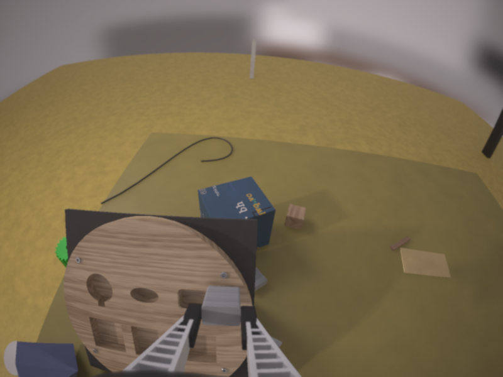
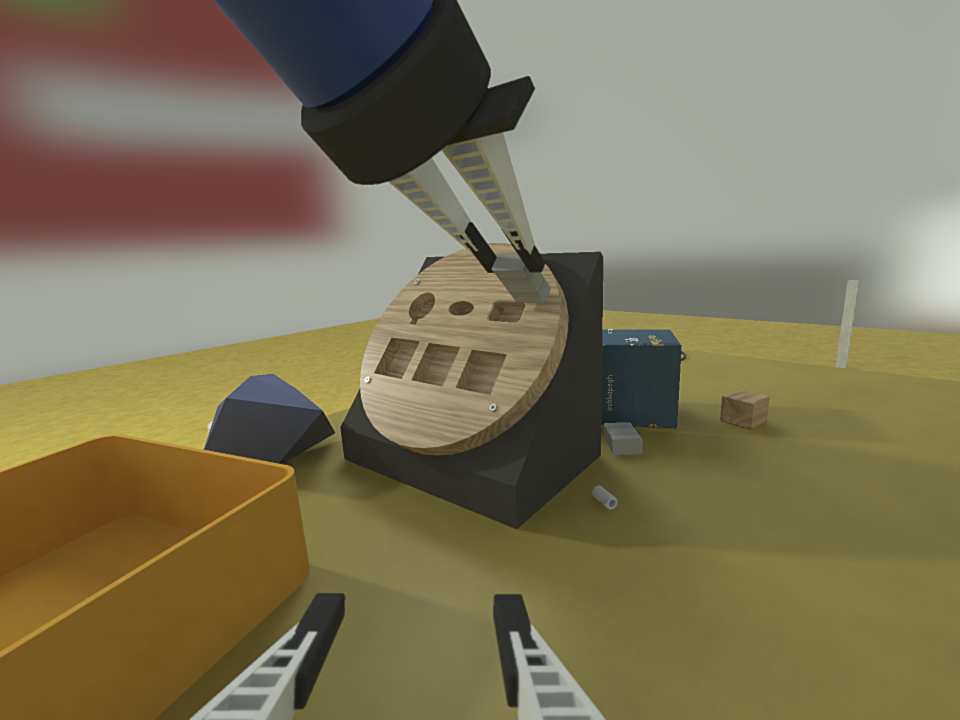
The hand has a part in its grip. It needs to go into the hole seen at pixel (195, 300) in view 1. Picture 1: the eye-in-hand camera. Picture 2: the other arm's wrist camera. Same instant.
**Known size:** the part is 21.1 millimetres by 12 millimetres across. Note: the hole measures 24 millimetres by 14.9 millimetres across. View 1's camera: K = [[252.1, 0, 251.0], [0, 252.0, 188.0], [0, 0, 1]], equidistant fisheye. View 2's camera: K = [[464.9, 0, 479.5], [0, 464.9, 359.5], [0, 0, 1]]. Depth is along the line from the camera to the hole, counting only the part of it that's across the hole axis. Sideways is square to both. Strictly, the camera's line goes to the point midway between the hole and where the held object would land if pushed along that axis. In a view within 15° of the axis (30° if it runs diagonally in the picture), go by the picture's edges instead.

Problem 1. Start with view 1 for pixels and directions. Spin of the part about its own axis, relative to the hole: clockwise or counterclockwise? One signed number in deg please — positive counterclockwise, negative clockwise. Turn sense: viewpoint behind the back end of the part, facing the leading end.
0
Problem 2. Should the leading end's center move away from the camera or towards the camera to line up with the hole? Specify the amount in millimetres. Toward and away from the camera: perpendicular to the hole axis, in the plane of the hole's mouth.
13 mm away
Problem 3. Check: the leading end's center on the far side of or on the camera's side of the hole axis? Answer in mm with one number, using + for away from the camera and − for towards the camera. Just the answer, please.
-13
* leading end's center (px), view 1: (223, 294)
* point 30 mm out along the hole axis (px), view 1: (188, 322)
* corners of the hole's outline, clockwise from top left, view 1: (178, 289), (213, 292), (213, 310), (179, 308)
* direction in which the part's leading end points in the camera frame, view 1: [-0.06, 0.01, 1.00]
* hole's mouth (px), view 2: (506, 311)
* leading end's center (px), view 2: (532, 294)
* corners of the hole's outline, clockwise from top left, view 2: (495, 300), (526, 301), (517, 322), (486, 319)
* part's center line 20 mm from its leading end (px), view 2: (518, 273)
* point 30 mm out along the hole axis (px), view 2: (482, 282)
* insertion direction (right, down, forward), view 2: [0.50, 0.47, 0.73]
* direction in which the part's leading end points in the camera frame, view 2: [0.49, 0.50, 0.72]
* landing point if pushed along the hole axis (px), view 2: (537, 300)
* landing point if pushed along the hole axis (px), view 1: (224, 290)
